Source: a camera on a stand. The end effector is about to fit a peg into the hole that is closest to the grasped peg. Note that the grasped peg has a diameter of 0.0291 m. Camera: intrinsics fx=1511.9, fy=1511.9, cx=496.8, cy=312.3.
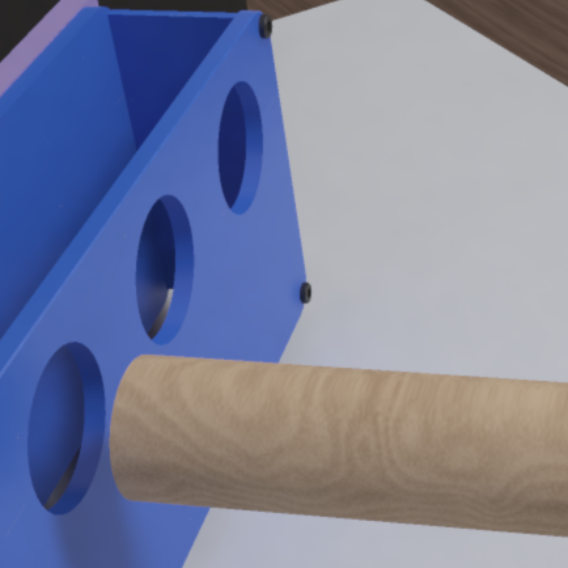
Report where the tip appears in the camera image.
x=140, y=427

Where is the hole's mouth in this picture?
x=68, y=428

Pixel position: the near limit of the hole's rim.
x=28, y=425

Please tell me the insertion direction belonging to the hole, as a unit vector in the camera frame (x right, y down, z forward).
[-0.98, -0.06, 0.17]

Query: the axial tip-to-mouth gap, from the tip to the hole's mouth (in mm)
15.3

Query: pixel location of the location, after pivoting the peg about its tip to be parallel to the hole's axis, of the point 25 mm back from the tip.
x=261, y=436

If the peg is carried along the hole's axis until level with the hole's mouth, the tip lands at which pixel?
x=68, y=422

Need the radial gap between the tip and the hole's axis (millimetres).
1.4
